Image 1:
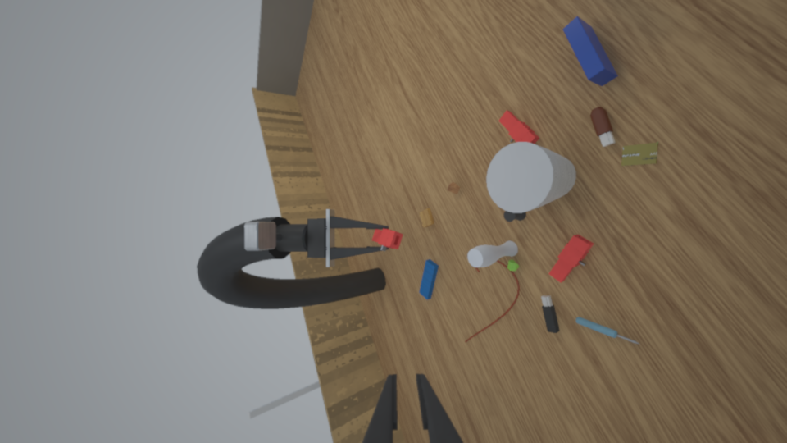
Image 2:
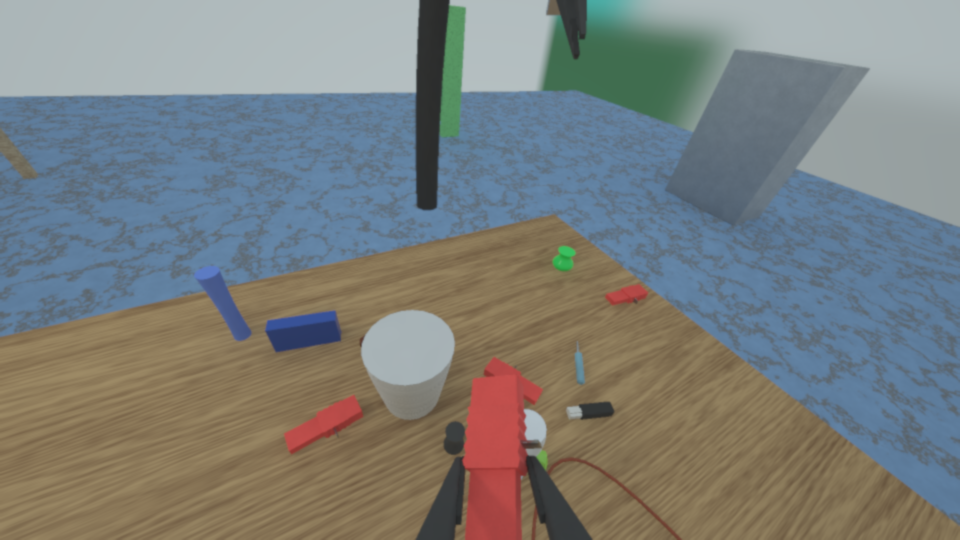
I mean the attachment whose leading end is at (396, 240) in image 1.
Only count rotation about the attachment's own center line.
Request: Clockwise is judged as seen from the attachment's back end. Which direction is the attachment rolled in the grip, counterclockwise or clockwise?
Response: Counterclockwise
